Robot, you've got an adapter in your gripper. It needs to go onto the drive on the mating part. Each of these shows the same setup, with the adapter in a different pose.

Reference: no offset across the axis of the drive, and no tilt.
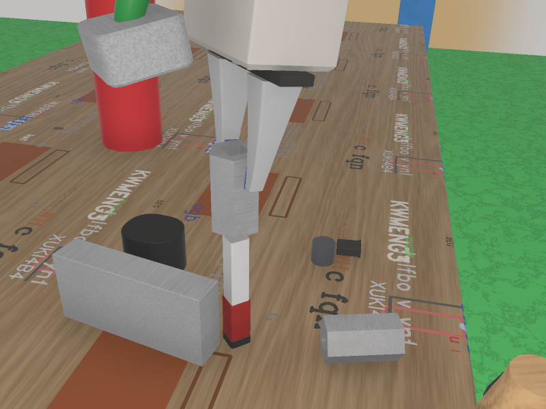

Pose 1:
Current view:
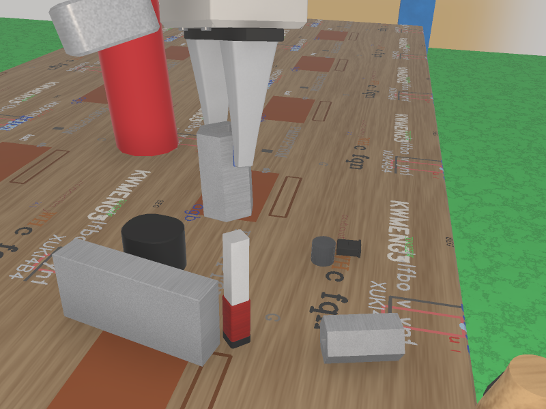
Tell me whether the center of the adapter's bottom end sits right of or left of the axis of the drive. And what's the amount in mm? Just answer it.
3.9 mm left

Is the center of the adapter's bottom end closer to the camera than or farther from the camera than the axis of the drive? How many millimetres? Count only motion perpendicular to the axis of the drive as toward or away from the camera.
3.5 mm closer

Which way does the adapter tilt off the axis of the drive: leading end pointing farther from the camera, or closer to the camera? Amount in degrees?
4° closer

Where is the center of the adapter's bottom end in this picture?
x=229, y=210

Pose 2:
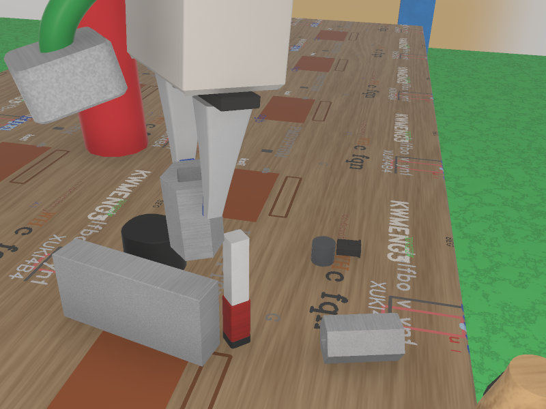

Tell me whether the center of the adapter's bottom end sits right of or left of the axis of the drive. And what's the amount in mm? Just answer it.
22.9 mm left

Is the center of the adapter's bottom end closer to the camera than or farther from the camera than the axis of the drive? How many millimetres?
11.3 mm closer

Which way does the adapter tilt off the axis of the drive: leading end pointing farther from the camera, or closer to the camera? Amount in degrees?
9° farther

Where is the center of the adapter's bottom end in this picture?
x=197, y=243

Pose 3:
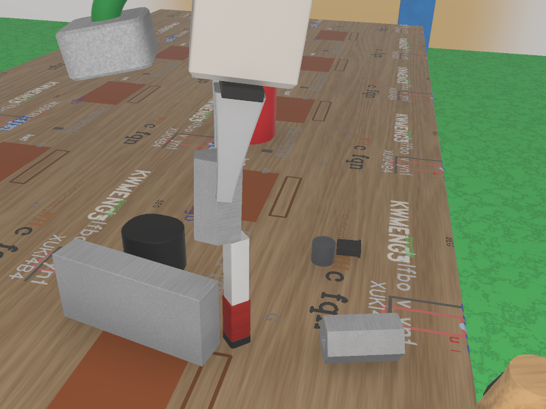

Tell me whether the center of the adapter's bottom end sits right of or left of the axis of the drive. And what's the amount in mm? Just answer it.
11.2 mm left

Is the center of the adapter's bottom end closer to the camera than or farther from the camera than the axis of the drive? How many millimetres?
4.2 mm closer

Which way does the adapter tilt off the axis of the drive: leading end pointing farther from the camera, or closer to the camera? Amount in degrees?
8° closer

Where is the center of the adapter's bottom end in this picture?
x=217, y=235

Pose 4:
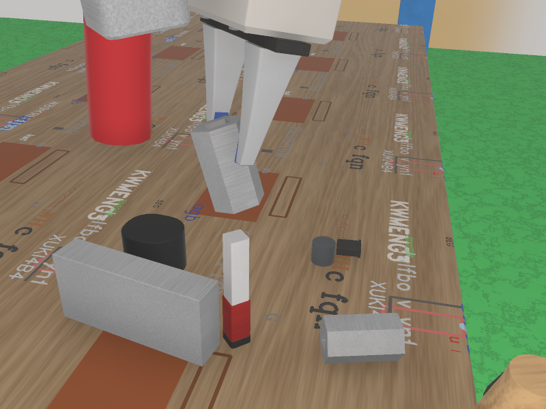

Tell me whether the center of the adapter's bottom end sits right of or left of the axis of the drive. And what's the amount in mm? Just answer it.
2.7 mm right

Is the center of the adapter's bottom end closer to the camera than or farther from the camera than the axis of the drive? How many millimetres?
1.3 mm farther

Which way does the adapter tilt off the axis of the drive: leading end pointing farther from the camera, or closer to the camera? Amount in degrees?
7° closer

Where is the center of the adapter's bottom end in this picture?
x=240, y=203
